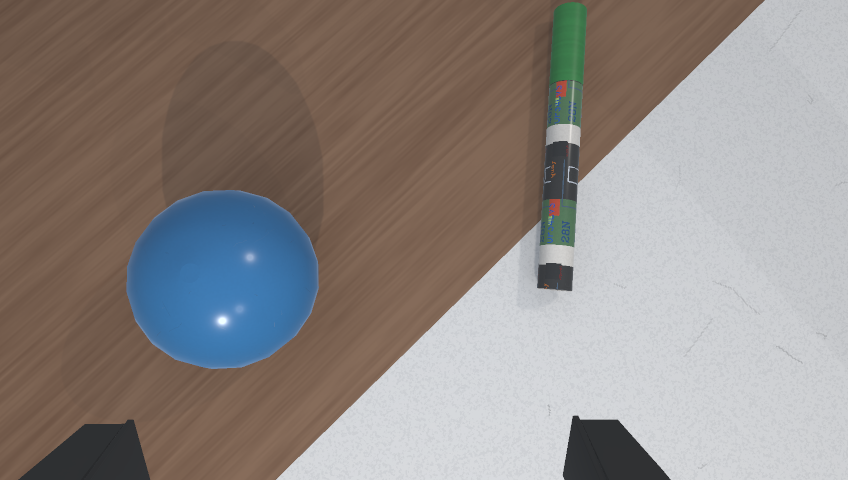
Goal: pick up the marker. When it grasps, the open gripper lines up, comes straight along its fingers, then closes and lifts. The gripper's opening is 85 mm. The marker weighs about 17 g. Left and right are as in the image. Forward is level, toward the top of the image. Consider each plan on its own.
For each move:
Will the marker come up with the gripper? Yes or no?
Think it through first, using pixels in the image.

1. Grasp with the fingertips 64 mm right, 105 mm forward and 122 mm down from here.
Open fingertips: (433, 141) and (609, 143)
Their height above the table: 11 mm
Way in: clear.
The fingers overlap it by 10 mm from their tips.
Width at the pads: 16 mm
Once gripped, the pads press on it about 20° from head-on.
Weight: about 17 g
Center of mass: (562, 145)
The pads can hold that.
Answer: Yes

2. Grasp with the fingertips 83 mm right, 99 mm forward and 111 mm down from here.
Open fingertips: (475, 147) and (660, 148)
Their height above the table: 23 mm
Way in: clear.
Between the pads: nothing. They close 3 mm short of it.
Answer: No

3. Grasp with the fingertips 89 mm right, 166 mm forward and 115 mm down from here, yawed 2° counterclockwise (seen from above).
Open fingertips: (484, 15) and (659, 12)
Their height above the table: 18 mm
Way in: clear.
The fingers overlap it by 2 mm from their tips.
They meet a corner or a slope.
That's too steep for friction to hold.
Answer: No

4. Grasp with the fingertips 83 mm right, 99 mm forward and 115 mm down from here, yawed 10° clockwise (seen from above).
Open fingertips: (476, 133) and (656, 164)
Their height above the table: 18 mm
Way in: clear.
The fingers overlap it by 2 mm from their tips.
They meet a corner or a slope.
That's too steep for friction to hold.
Answer: No
